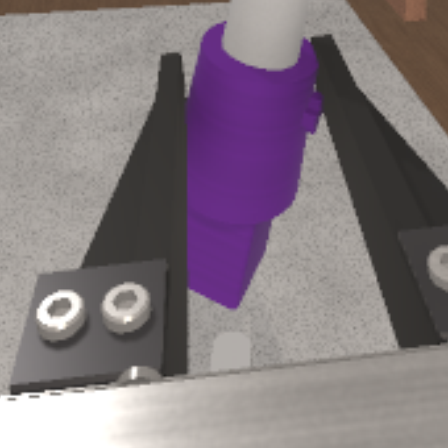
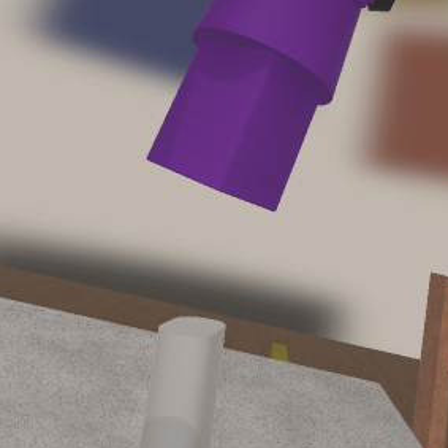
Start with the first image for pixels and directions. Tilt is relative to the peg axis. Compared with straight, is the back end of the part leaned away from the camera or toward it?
Toward the camera

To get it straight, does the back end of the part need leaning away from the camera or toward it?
Away from the camera

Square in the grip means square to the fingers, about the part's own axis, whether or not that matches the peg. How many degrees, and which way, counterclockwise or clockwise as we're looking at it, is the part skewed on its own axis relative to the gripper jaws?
25 degrees clockwise

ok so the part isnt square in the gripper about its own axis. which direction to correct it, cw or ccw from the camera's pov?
ccw

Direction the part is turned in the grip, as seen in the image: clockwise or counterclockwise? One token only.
clockwise

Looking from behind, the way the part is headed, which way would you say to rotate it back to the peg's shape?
Counterclockwise.

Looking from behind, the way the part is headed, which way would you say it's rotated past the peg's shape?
Clockwise.

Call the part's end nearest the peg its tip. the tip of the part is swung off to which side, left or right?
left

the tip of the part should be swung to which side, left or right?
right

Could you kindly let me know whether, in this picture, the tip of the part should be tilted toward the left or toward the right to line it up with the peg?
The tip should be tilted toward the right.

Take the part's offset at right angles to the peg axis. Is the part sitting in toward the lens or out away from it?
out
